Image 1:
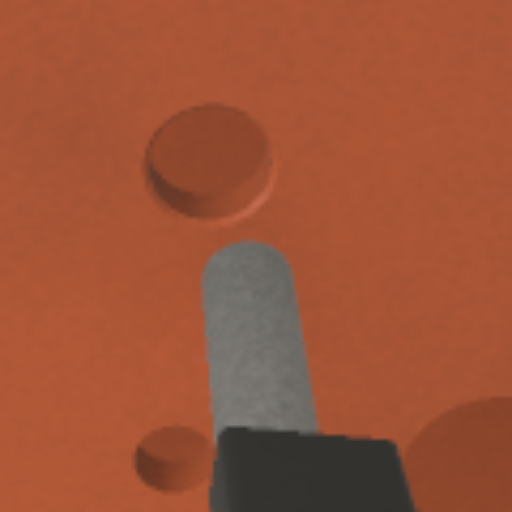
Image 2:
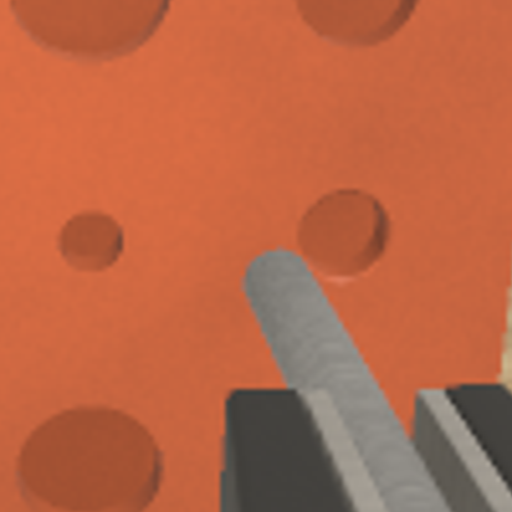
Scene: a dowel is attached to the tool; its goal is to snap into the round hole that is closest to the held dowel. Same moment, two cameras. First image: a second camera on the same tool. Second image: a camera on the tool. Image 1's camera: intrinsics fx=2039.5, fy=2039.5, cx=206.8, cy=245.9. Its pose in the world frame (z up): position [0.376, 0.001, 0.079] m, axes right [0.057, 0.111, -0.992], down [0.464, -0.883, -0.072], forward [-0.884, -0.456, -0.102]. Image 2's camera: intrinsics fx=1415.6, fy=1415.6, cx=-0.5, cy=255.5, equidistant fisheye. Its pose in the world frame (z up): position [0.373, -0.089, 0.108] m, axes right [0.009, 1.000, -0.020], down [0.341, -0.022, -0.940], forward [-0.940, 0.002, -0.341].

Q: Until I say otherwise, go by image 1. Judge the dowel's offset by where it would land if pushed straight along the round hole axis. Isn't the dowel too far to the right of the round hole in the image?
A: Yes
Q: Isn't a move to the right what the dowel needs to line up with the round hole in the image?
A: No
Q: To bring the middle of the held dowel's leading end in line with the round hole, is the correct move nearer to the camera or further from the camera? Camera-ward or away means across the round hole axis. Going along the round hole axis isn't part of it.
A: Nearer
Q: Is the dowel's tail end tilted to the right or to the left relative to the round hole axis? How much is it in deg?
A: Left, 1°
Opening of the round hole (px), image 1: (210, 166)
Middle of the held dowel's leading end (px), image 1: (247, 281)
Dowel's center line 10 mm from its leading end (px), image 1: (256, 358)
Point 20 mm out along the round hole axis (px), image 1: (230, 313)
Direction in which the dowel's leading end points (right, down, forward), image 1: [-0.04, -0.47, 0.88]
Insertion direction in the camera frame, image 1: [-0.06, -0.46, 0.88]
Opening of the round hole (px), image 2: (344, 236)
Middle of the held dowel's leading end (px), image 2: (277, 281)
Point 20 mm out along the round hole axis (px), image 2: (403, 319)
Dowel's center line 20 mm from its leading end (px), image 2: (323, 371)
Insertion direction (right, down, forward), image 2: [-0.01, -0.34, 0.94]
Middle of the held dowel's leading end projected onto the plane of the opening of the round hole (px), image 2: (270, 269)
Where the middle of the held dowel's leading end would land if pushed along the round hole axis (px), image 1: (244, 260)
